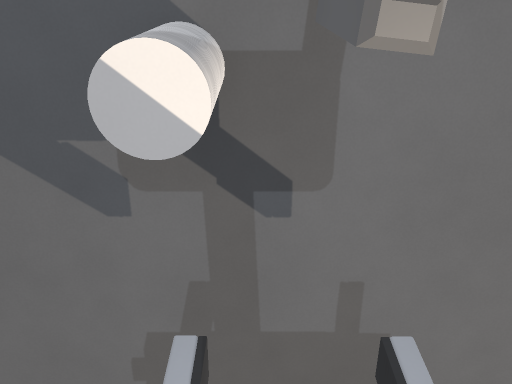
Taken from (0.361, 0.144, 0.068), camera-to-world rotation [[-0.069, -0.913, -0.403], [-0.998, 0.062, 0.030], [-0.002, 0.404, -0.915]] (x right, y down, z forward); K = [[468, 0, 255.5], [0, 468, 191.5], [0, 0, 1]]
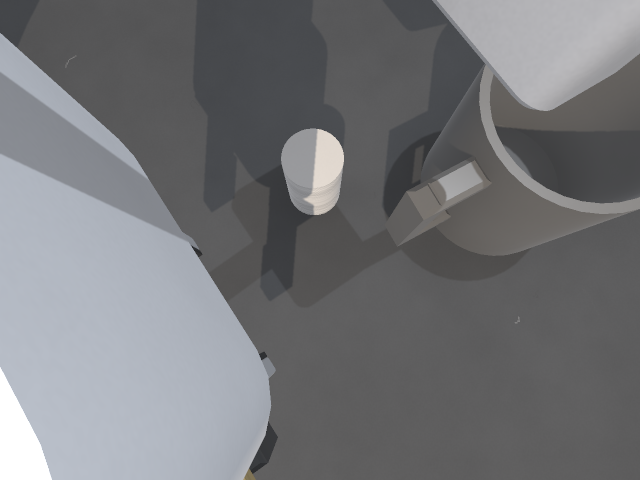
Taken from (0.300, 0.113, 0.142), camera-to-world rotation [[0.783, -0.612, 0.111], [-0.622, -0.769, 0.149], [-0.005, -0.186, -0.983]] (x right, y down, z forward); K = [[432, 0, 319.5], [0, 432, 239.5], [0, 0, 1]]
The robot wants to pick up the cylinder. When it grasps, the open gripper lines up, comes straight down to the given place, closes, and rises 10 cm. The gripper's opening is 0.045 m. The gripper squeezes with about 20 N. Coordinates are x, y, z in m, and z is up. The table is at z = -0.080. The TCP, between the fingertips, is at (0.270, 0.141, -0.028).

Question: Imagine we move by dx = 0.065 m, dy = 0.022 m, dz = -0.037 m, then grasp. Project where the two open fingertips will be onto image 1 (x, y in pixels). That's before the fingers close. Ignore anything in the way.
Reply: (119, 88) and (277, 89)

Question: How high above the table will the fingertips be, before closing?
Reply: 0.015 m

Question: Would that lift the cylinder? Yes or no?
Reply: Yes
